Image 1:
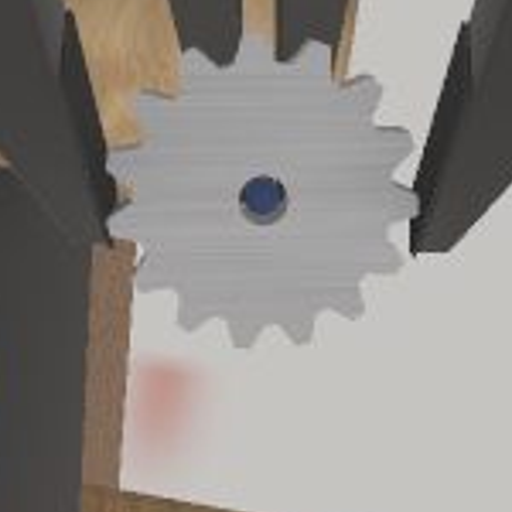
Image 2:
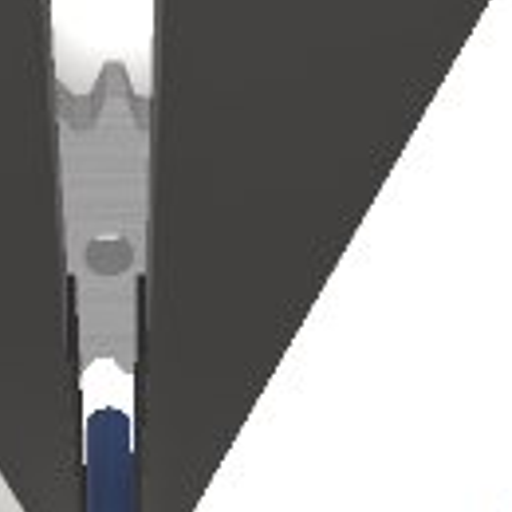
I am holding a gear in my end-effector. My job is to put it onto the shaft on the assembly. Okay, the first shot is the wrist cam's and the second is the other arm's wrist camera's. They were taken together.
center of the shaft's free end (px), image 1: [262, 201]
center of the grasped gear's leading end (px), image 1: [261, 191]
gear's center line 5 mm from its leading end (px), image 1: [263, 197]
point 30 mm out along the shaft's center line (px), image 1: [265, 227]
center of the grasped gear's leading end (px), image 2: [109, 255]
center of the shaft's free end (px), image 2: [108, 414]
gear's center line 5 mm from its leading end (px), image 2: [107, 230]
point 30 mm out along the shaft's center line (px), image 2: [105, 240]
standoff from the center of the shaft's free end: 22.7 mm
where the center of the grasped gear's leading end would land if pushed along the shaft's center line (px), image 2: [111, 392]
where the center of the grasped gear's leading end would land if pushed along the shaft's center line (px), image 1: [259, 176]

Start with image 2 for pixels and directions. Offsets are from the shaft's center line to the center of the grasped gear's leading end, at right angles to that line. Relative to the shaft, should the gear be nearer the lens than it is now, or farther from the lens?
Farther

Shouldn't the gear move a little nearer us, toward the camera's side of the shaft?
No

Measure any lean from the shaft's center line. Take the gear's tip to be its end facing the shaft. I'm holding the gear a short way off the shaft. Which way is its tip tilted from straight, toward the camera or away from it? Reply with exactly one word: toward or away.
toward

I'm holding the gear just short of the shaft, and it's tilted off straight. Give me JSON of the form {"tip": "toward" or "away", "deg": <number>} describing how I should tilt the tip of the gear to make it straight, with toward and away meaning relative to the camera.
{"tip": "away", "deg": 4.3}

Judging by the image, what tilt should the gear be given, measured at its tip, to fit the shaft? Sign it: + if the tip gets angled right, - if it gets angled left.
-1.6°

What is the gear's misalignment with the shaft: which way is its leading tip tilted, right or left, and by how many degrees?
Right, 1.6 degrees
